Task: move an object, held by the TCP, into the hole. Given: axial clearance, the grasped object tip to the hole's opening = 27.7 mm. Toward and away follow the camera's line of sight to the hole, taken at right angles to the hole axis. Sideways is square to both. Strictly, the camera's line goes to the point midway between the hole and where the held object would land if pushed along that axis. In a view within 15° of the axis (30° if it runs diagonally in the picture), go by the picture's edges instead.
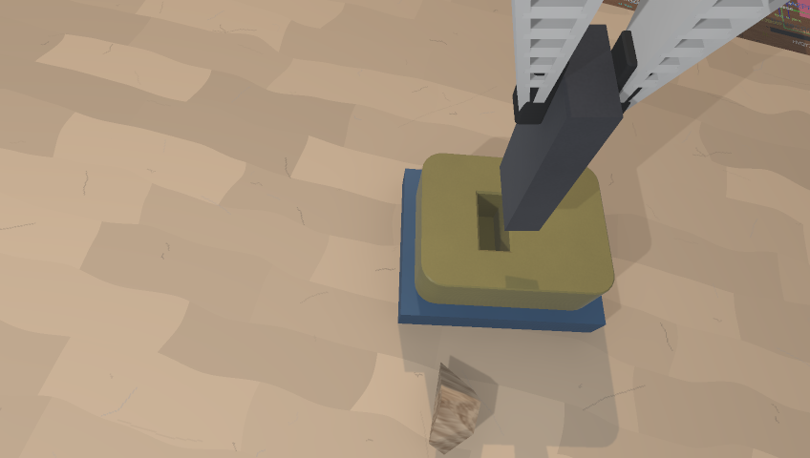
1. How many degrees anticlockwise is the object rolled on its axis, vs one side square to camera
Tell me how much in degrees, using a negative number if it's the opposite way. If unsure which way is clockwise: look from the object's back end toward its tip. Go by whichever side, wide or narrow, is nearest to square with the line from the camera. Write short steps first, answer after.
Across its tip, its midline runs from [502, 198] to [535, 198]
Square to the camera, that would run from [503, 190] to [534, 205]
So it's rolled about 30° anticlockwise
Answer: +30
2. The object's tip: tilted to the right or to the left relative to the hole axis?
Right
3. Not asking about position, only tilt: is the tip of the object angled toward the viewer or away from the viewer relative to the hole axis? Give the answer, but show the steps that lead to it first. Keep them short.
If it were straight, the object would be seen about 34° from end-on
It's seen about 27° from end-on
Its back end leans 34 - 27 = 7° toward the viewer, so its tip points away from the viewer
Answer: Away
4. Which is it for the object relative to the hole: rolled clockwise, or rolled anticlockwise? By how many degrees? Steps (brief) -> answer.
Across its tip, its midline runs from [502, 198] to [535, 198]
Matched to the hole, that would run from [501, 197] to [535, 198]
So it's rolled about 2° anticlockwise
Answer: 2 degrees anticlockwise
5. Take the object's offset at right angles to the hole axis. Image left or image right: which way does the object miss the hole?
Image right
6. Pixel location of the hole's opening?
[493, 220]
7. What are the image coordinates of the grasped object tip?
[518, 198]
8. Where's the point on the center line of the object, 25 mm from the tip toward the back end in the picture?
[533, 170]
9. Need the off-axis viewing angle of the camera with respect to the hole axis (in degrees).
30
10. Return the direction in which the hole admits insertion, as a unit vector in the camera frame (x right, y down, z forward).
[-0.10, 0.43, 0.90]
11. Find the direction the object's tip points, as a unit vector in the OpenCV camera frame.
[0.00, 0.35, 0.94]
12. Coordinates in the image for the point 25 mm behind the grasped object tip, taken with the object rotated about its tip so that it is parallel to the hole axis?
[539, 165]
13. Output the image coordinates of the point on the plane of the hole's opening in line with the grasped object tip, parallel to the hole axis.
[500, 226]
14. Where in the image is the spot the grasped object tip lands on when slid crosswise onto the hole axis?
[511, 192]
